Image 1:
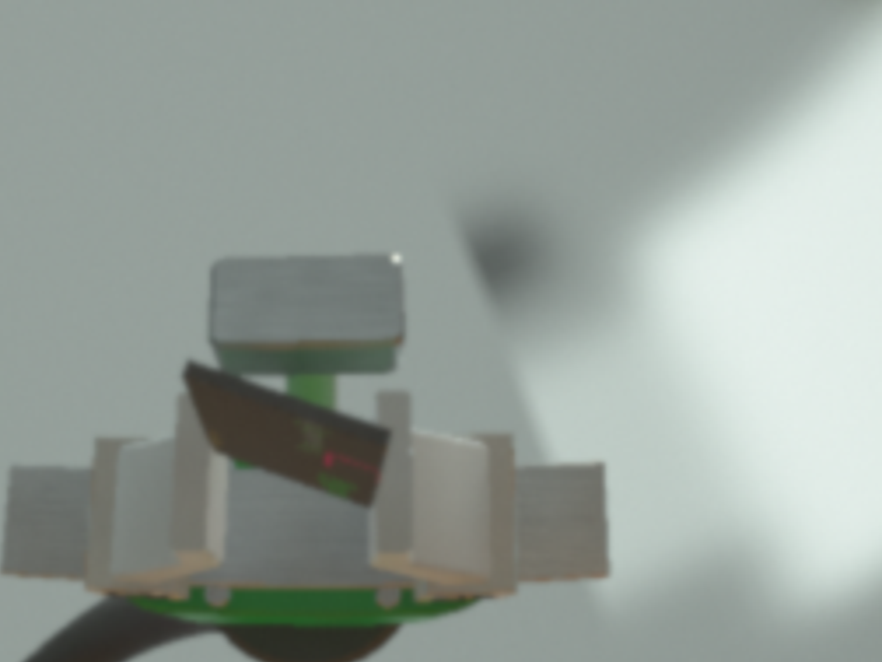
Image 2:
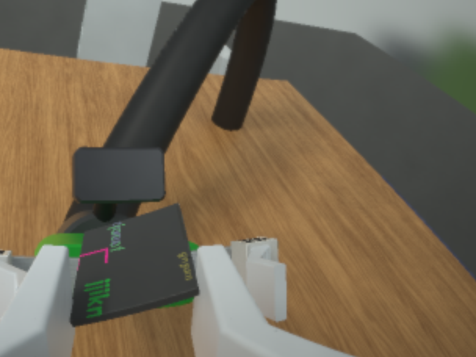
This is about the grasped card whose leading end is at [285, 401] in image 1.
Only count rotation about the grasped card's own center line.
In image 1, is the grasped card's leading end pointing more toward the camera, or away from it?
toward
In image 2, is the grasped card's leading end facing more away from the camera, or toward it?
away
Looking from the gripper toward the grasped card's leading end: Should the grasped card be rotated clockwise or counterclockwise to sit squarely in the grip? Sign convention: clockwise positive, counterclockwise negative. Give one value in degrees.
20
